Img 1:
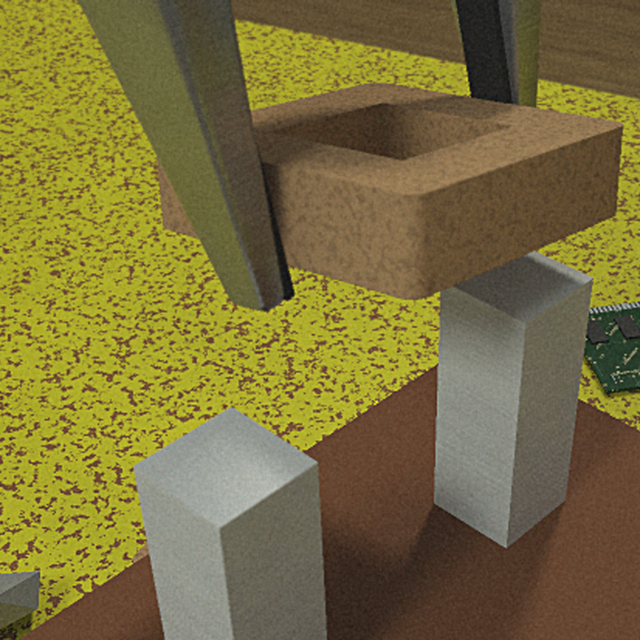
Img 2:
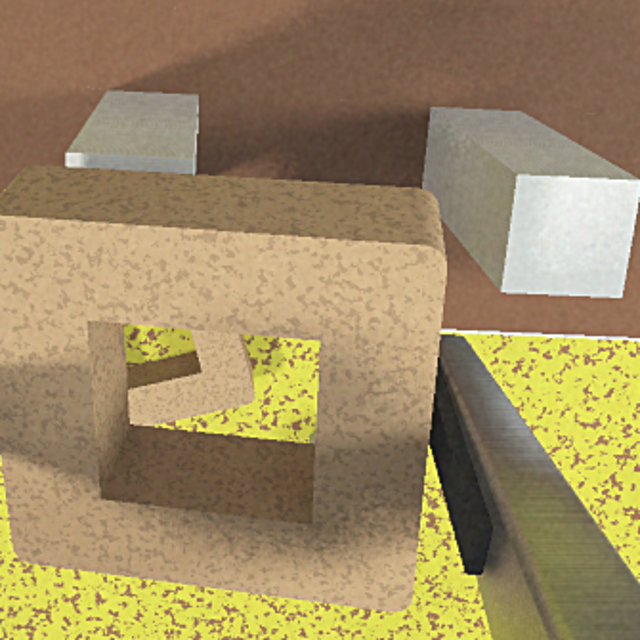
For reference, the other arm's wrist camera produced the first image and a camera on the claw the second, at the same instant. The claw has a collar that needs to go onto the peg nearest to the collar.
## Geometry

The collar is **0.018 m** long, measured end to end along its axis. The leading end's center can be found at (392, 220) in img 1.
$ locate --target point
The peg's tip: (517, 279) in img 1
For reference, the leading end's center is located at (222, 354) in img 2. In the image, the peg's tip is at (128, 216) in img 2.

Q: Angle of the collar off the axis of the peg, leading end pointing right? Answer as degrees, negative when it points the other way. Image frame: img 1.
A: 1
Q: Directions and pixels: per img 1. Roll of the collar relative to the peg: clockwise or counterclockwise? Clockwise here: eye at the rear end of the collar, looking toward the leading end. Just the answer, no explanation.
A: Counterclockwise
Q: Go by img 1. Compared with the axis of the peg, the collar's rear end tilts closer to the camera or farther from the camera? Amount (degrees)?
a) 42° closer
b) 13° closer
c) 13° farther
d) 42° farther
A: c
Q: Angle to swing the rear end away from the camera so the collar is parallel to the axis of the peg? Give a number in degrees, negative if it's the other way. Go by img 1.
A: -13
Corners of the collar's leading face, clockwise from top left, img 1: (156, 227), (376, 161), (622, 214), (414, 303)
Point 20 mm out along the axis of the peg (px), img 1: (524, 189)
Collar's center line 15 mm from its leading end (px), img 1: (391, 142)
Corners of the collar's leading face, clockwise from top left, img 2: (17, 162), (440, 188), (407, 526), (50, 484)
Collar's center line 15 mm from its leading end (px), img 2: (205, 414)
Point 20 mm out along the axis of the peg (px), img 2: (115, 258)
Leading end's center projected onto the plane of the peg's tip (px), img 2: (221, 319)
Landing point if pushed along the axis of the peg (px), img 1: (392, 279)
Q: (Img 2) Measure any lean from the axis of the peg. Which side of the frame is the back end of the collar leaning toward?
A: Left
